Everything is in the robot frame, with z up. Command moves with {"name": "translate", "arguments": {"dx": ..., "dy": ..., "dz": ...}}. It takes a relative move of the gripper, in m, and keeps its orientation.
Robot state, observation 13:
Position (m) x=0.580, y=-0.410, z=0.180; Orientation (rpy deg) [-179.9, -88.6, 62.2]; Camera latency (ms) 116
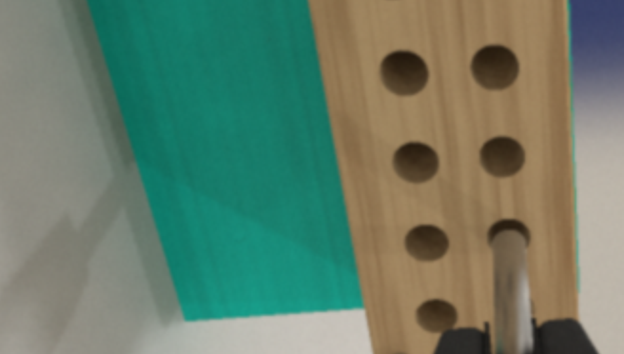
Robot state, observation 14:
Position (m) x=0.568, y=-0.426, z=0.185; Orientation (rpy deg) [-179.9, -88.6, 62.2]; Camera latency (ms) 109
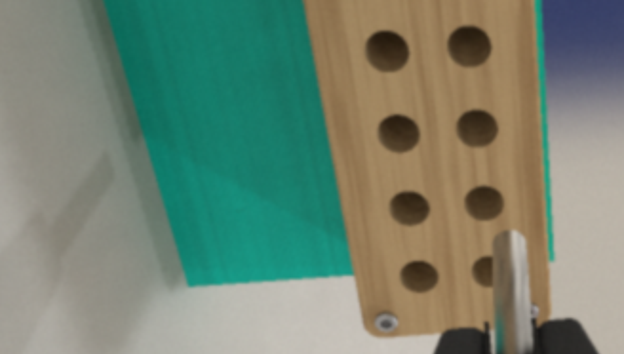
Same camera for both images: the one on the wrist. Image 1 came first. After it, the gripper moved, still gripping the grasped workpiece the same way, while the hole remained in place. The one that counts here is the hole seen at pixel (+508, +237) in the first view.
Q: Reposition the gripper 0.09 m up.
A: {"name": "translate", "arguments": {"dx": 0.000, "dy": 0.000, "dz": 0.090}}
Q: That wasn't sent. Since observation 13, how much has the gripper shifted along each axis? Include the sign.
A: x=-0.012, y=-0.016, z=0.005
